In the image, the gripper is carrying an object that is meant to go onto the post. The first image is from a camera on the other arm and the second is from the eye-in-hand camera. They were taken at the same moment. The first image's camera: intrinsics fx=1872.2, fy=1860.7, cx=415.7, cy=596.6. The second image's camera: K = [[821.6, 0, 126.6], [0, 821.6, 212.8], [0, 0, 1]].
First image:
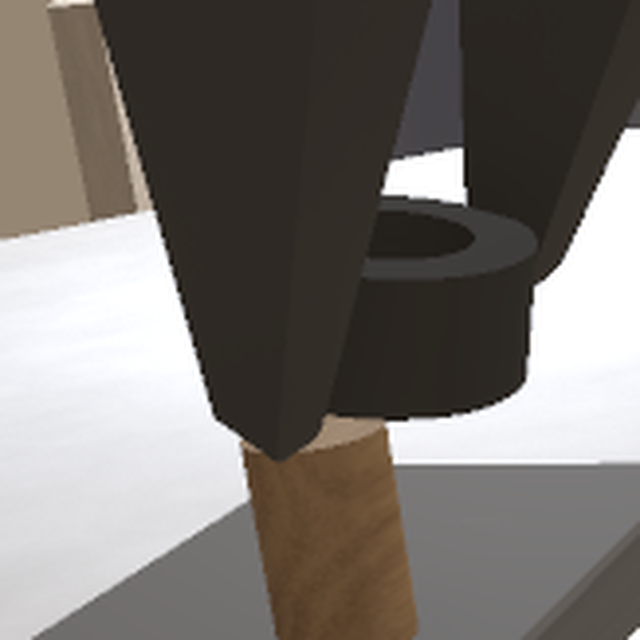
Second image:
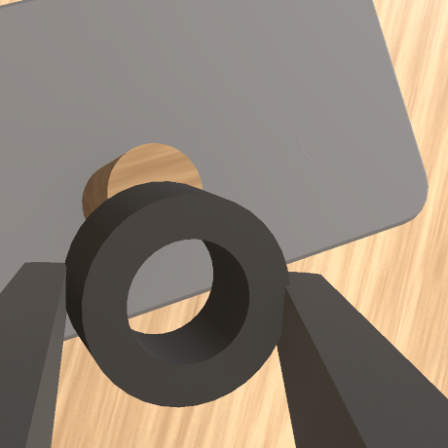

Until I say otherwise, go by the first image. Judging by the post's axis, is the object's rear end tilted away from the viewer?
no
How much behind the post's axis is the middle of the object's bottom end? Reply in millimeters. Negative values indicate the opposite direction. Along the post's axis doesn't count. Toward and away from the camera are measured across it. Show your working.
The first image: leading end at (380, 368), post at (312, 430)
The second image: leading end at (158, 278), post at (155, 192)
Let g be the gap along the axis, d the offset away from the first image's camera, and s the offset to the right in the first image
s ≈ 6.2 mm
In the first image it looks 3.9 mm out along the axis: 0.97 g + 0.25 d = 3.9
In the second image it looks -2.9 mm out along the axis: 0.27 g + 0.85 d + 0.46 s = -2.9
Solving: g = 6.3 mm, d = -8.8 mm
Answer: -8.8
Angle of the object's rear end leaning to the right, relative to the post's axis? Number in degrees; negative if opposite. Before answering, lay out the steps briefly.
Leading end at (380, 368)
10 mm back along its center line: (385, 243)
If it were straight, that would be at (360, 240)
The difference has a component of 23.9 px to the right
At about 13.23 px/mm, that's 23.9 / 13.23 = 1.8 mm
Its rear end leans asin(1.8 / 10) = 10° that way, so its leading end points to the left
Answer: 10
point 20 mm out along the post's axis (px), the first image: (271, 190)
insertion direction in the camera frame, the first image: [0.15, 0.93, 0.34]
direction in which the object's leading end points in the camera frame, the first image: [-0.05, 0.89, 0.45]
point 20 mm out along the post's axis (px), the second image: (206, 174)
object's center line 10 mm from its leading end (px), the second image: (187, 300)
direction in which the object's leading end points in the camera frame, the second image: [-0.26, -0.16, 0.95]
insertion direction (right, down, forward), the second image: [-0.22, 0.06, 0.97]
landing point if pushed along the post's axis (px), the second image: (145, 277)
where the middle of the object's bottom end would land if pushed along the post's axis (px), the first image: (392, 445)
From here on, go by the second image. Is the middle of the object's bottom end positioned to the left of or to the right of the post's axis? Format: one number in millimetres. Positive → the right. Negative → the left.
-1.3
